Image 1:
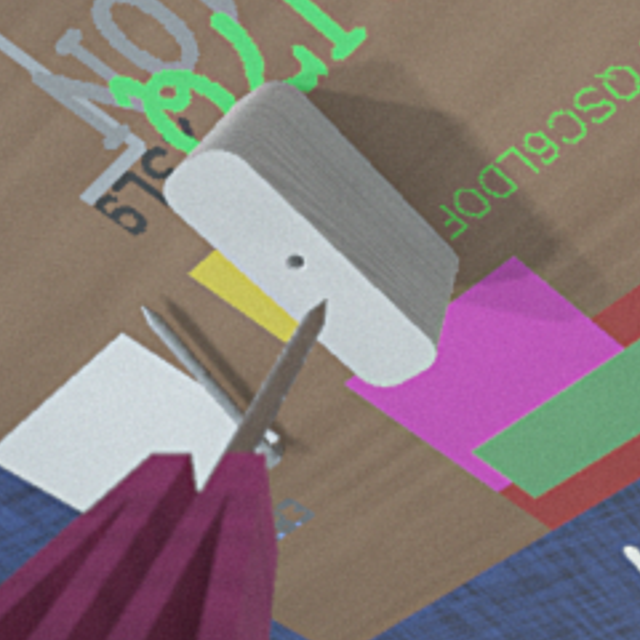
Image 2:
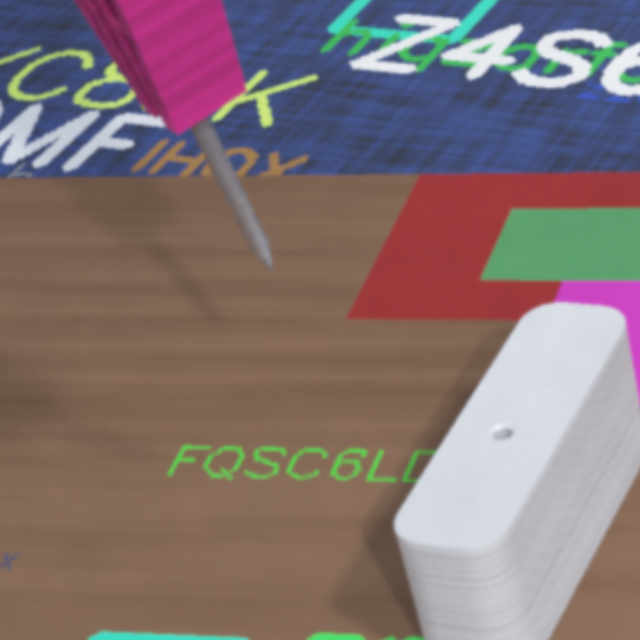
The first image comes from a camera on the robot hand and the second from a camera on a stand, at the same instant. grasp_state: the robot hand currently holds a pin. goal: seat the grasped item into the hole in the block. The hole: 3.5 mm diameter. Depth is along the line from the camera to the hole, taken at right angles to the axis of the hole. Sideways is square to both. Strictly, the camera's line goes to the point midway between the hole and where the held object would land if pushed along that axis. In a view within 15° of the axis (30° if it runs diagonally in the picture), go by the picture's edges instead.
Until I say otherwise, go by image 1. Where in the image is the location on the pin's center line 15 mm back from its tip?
(284, 373)

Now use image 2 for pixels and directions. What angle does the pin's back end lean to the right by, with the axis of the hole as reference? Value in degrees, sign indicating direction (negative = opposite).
-8

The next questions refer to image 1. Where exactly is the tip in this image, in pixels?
(325, 299)

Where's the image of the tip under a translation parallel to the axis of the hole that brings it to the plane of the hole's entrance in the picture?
(387, 164)

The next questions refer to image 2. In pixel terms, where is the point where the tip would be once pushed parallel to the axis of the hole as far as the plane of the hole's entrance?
(319, 440)

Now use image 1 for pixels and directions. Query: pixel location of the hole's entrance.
(296, 263)

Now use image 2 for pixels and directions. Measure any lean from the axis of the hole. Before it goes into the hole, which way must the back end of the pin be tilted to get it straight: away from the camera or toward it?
The back end must be tilted 3° away from the camera.

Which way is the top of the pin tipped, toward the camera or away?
toward

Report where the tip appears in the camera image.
(271, 269)

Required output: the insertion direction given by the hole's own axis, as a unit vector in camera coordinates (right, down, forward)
[0.14, 0.78, 0.61]

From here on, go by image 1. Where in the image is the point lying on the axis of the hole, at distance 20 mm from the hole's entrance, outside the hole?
(253, 342)

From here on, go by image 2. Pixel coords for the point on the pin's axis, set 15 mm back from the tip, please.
(235, 195)

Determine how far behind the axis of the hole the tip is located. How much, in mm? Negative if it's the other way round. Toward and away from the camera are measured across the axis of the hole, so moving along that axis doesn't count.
10.2

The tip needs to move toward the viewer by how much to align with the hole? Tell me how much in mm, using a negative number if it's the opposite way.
10.2

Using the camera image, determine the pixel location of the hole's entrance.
(502, 432)

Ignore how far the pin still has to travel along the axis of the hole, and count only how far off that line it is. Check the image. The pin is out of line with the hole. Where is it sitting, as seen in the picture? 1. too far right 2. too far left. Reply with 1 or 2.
2

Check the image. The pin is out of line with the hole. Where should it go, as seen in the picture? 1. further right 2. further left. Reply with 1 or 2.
1

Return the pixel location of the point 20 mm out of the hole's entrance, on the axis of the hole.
(480, 333)

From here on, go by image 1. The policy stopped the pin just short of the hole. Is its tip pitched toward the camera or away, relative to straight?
Its tip is pitched away from the camera.

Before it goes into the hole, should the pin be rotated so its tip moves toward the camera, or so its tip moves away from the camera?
It should be rotated so its tip moves toward the camera.
